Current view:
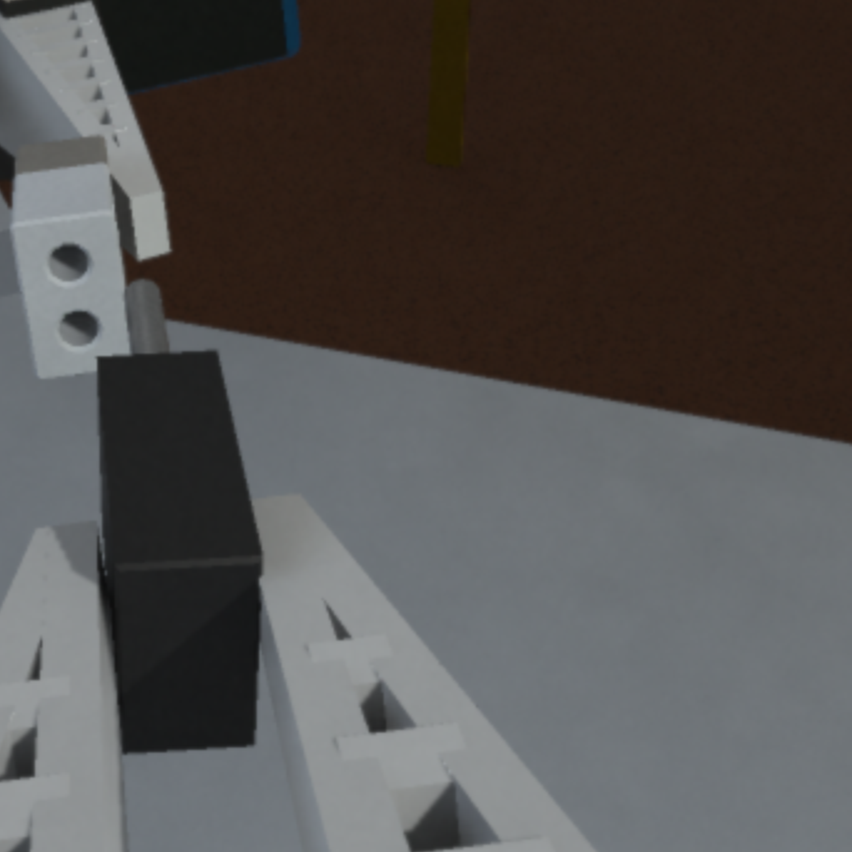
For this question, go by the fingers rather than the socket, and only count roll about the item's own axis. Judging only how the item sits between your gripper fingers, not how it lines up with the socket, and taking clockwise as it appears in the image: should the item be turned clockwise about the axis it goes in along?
No
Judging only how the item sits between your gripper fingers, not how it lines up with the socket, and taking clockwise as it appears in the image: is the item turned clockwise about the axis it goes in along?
Yes
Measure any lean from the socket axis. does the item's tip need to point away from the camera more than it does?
yes
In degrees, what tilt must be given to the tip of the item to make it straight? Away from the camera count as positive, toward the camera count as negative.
+9°
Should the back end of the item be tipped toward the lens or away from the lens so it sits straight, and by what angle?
Toward the lens, 9°
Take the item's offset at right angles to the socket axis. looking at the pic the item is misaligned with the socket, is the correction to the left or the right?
to the left
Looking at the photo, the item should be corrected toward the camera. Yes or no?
No
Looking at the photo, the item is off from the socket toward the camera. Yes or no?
Yes
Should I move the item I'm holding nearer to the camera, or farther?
I should move it farther.
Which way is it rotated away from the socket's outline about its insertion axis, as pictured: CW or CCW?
CW
